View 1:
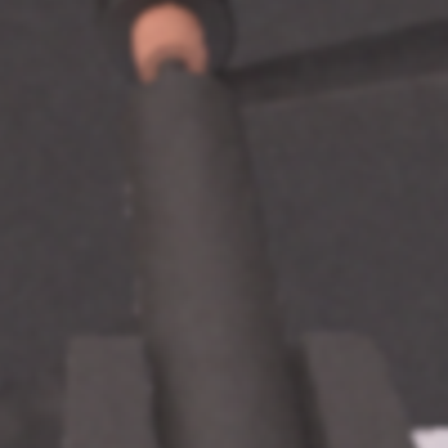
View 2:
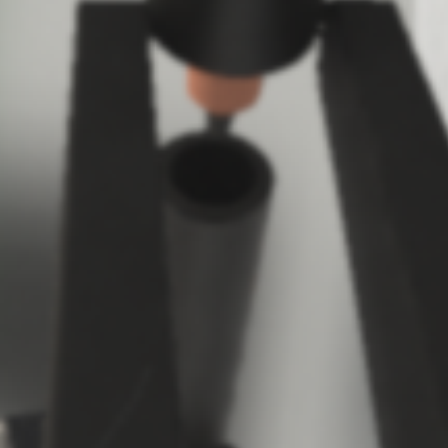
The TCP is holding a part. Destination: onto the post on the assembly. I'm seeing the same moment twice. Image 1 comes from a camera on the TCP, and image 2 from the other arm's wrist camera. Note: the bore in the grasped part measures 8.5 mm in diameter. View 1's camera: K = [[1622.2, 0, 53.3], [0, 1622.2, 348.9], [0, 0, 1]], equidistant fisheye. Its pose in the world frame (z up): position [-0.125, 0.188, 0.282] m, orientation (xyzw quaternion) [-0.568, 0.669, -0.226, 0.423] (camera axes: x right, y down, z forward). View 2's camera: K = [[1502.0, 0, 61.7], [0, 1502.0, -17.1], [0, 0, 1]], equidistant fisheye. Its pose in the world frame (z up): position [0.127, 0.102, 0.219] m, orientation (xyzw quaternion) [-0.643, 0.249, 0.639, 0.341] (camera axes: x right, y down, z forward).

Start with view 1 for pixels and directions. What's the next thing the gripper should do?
It's lined up and straight, so guide it straight on.
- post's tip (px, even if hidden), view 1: (176, 94)
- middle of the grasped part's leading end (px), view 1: (181, 123)
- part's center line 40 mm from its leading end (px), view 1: (218, 366)
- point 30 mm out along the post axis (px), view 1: (201, 254)
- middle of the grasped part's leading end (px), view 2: (212, 173)
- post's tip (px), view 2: (218, 128)
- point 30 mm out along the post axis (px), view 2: (192, 321)
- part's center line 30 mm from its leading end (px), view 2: (188, 354)
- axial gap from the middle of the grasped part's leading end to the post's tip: 6.1 mm
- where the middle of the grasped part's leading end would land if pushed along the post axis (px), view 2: (218, 128)
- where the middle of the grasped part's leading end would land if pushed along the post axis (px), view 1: (176, 94)

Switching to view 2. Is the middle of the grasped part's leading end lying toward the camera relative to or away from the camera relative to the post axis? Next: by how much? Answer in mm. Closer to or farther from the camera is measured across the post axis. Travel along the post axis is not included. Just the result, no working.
0.0 mm
